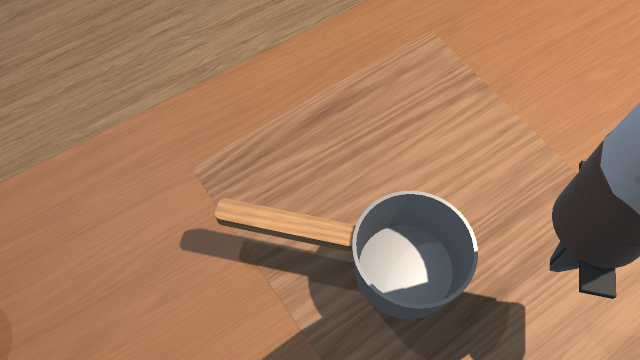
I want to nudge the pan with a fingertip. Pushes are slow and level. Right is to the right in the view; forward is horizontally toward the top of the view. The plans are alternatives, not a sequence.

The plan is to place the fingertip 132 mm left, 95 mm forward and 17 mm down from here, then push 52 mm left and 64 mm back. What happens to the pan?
It slides, and turns counterclockwise by about 15° (seen from above).

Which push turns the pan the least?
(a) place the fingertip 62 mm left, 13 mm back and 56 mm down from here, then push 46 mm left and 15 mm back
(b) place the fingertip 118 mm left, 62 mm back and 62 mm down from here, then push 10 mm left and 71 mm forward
(b)

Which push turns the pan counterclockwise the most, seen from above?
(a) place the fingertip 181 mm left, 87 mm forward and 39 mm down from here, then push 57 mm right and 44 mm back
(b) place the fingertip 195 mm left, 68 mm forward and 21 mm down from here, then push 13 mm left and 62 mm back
(b)

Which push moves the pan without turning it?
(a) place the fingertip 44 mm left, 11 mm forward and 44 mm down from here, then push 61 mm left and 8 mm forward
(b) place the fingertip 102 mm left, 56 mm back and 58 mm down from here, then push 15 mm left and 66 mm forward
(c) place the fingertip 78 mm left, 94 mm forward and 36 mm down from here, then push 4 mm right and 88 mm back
(a)

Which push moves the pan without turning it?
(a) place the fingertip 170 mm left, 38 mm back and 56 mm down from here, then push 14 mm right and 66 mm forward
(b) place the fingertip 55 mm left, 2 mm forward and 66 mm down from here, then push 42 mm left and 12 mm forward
(b)

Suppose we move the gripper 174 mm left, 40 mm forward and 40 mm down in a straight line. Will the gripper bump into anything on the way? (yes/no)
yes

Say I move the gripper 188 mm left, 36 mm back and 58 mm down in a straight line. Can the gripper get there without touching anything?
No
